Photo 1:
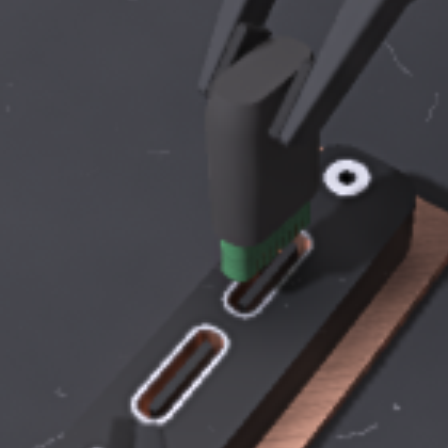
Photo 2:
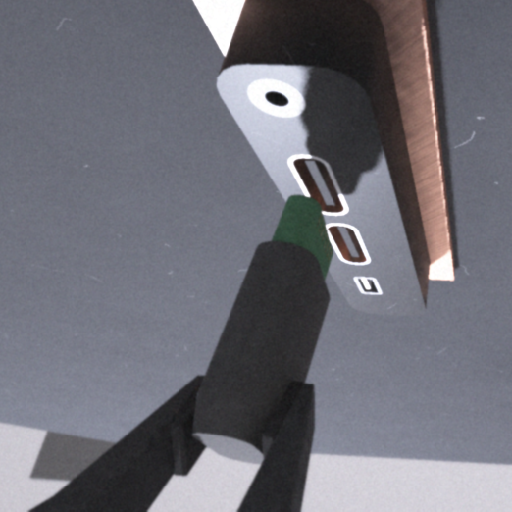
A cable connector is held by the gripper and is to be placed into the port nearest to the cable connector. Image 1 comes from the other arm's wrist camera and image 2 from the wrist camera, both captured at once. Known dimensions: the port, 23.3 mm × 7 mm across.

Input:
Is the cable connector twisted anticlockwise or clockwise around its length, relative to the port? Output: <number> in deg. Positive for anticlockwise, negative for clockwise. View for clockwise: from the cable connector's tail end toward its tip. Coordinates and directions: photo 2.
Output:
-4
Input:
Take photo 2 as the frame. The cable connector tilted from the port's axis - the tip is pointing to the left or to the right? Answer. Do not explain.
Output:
right
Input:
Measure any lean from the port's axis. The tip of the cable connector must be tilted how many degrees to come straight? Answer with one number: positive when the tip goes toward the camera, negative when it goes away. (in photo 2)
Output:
+5°
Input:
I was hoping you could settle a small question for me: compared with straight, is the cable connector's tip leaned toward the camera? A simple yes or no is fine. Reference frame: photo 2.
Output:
No
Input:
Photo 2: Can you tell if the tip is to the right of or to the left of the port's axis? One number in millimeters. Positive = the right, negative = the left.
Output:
0
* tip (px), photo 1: (267, 245)
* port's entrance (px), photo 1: (268, 271)
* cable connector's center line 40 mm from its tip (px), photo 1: (263, 94)
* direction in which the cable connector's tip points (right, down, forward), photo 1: [0.06, 0.76, 0.64]
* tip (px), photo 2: (312, 227)
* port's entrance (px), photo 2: (320, 187)
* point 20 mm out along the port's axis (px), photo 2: (302, 271)
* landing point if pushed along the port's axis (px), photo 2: (320, 187)
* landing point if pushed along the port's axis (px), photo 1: (268, 271)
